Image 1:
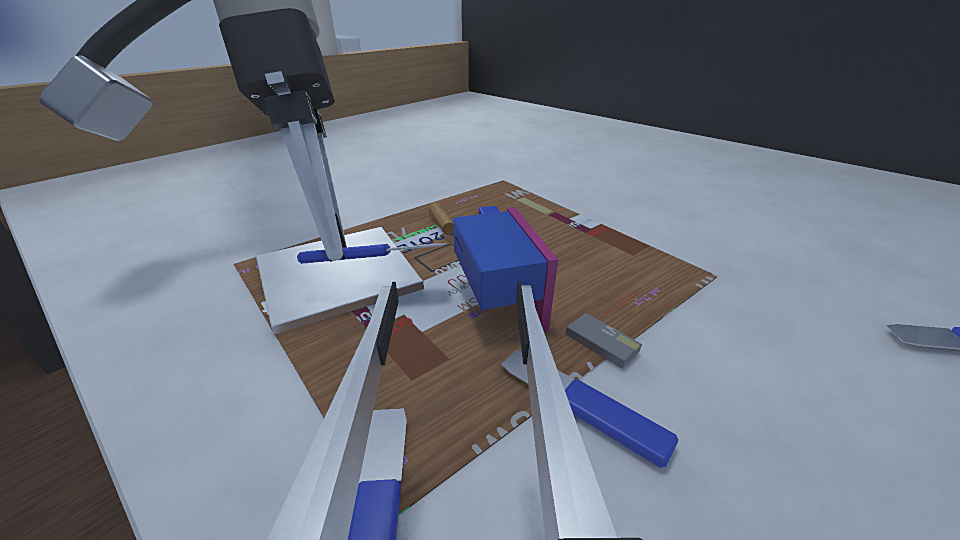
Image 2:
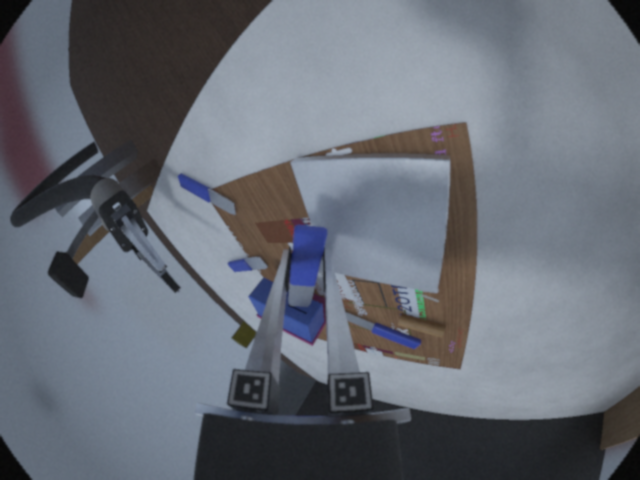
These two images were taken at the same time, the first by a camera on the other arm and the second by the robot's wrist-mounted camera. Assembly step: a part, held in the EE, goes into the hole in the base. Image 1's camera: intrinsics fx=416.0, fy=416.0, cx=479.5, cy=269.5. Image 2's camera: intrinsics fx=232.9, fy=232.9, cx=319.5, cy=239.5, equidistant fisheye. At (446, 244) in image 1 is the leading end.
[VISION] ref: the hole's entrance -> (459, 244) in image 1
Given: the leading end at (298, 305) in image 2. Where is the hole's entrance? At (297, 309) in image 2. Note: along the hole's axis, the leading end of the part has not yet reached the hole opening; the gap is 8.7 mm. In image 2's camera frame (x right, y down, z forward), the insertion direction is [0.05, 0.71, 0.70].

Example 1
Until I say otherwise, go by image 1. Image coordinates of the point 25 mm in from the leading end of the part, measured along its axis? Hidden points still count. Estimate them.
(411, 247)
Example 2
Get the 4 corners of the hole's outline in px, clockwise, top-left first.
(455, 235), (462, 250), (462, 253), (455, 238)
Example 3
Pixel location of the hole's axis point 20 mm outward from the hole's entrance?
(431, 247)
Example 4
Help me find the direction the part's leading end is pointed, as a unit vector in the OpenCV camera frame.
[0.99, -0.10, 0.05]
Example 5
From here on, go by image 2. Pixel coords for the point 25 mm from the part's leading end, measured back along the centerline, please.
(301, 292)
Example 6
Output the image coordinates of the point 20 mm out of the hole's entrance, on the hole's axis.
(294, 298)
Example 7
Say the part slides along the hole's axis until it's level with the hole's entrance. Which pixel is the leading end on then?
(300, 310)
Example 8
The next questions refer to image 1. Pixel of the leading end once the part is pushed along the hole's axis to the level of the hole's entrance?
(458, 242)
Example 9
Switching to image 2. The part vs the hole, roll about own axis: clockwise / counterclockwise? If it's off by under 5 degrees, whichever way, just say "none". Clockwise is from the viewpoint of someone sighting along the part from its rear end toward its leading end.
Counterclockwise
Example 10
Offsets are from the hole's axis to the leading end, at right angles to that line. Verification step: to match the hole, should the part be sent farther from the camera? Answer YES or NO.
YES
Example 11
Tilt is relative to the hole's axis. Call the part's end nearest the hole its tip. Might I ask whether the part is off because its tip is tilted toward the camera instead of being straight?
No
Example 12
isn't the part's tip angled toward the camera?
no
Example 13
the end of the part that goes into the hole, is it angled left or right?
left
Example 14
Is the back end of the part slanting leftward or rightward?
It slants rightward.
